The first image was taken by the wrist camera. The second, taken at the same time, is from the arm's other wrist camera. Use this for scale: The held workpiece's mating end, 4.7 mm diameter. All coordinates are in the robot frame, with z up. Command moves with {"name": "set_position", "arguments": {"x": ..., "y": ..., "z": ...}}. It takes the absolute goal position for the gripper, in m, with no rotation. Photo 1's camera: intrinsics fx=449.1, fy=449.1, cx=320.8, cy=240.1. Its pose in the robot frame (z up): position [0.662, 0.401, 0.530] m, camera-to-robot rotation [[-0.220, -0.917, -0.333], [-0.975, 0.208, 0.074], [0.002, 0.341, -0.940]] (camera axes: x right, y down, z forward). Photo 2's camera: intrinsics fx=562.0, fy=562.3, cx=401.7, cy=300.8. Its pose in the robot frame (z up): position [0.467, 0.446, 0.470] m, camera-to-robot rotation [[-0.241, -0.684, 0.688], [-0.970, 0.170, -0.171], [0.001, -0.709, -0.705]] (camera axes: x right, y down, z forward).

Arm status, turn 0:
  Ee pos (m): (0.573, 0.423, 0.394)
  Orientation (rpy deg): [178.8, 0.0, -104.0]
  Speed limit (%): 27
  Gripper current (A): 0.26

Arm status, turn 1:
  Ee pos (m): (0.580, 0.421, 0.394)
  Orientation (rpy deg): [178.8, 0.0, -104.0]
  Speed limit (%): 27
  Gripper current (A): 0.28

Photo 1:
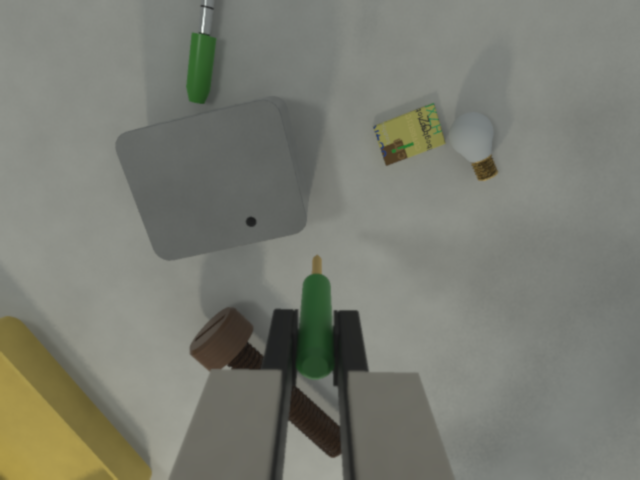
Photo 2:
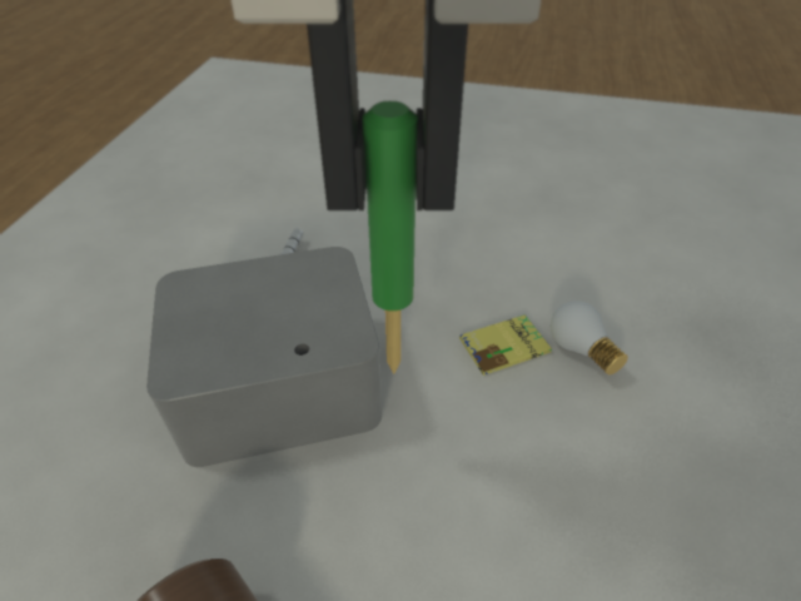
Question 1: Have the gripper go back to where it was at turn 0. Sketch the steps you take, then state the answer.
Now at (0.580, 0.421, 0.394)
Move by (-0.007, 0.002, 0.000)
x: 0.580 - 0.007 = 0.573
y: 0.421 + 0.002 = 0.423
z: 0.394 + 0.000 = 0.394
So: {"name": "set_position", "arguments": {"x": 0.573, "y": 0.423, "z": 0.394}}
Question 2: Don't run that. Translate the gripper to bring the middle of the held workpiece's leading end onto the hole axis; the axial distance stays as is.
{"name": "set_position", "arguments": {"x": 0.603, "y": 0.450, "z": 0.394}}
